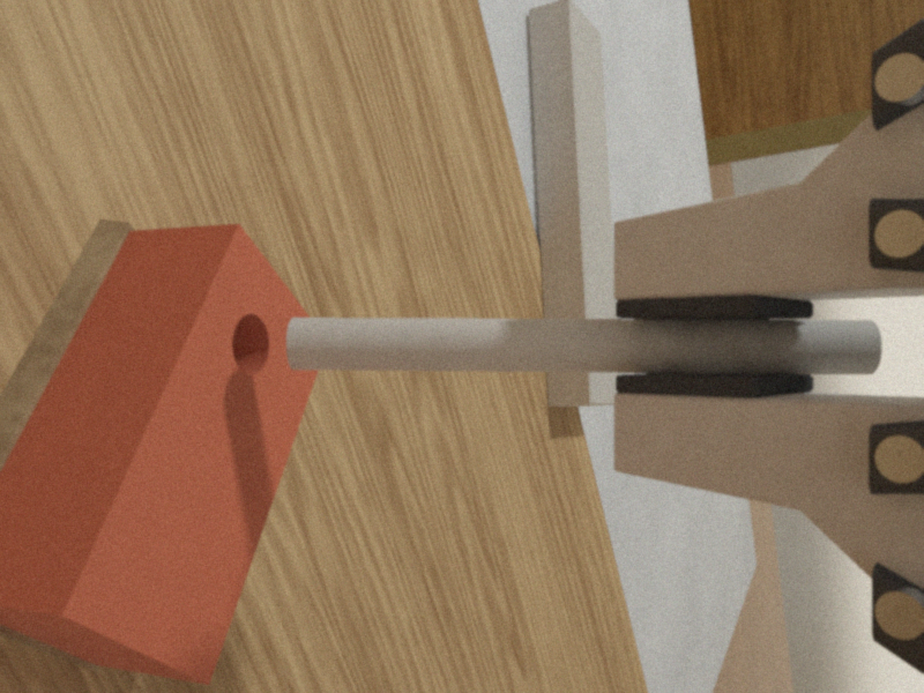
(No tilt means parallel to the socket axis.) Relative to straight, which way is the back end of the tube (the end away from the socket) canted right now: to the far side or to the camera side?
Far side
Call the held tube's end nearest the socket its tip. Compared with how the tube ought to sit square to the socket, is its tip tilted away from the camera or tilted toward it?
Toward it
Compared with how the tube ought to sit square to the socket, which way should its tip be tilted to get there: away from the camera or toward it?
Away from the camera
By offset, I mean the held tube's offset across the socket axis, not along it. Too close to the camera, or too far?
Too close.
